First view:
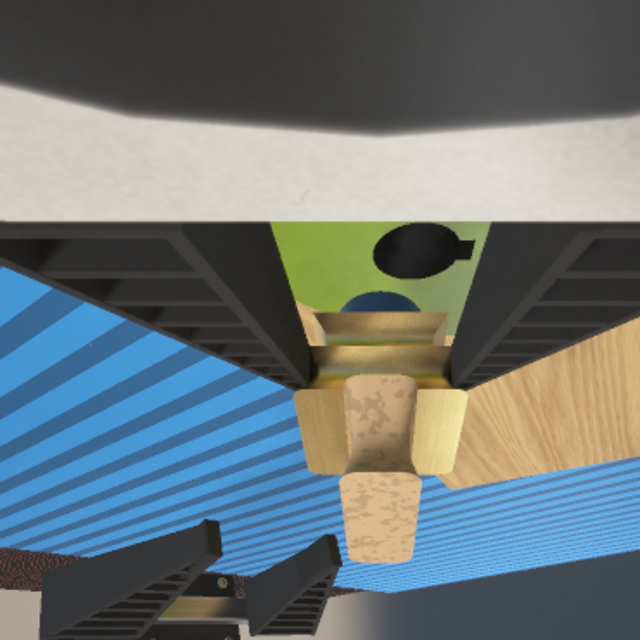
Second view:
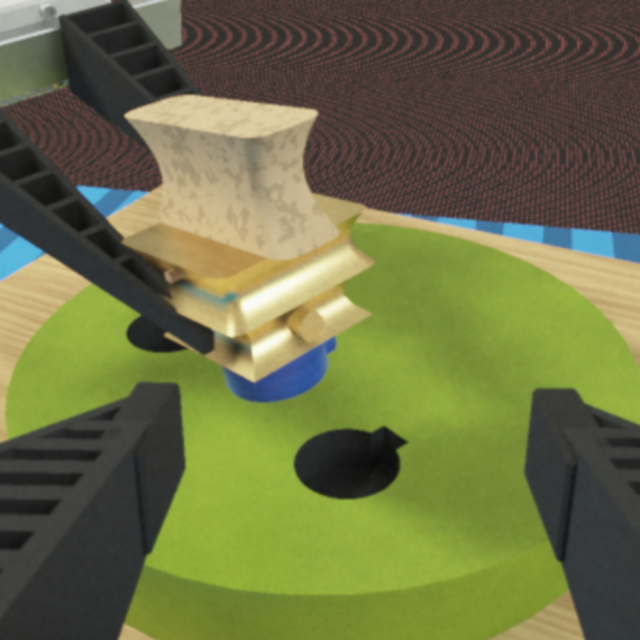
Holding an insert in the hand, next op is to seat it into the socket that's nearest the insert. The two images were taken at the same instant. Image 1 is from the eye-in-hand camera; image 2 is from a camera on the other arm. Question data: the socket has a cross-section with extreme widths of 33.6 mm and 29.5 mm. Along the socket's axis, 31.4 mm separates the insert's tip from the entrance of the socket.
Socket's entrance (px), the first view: (416, 252)
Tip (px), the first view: (380, 320)
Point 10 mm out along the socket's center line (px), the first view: (419, 277)
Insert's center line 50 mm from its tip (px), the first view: (380, 470)
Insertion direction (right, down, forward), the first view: [-0.08, -0.91, 0.40]
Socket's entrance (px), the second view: (347, 462)
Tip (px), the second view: (278, 374)
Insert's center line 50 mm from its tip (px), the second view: (230, 181)
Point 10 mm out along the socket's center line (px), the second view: (347, 434)
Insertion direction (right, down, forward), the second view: [0.00, 0.80, 0.60]
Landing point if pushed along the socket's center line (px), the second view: (284, 468)
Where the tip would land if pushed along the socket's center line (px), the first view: (373, 235)
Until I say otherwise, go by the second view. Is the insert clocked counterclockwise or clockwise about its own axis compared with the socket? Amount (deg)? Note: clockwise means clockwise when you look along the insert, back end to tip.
Counterclockwise, 1 degree
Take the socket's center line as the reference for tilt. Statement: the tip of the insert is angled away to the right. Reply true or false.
true
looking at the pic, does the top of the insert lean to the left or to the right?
left
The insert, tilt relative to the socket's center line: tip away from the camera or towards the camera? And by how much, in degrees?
Towards, 4 degrees
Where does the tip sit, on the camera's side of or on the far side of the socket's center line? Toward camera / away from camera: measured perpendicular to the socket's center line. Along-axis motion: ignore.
Camera's side
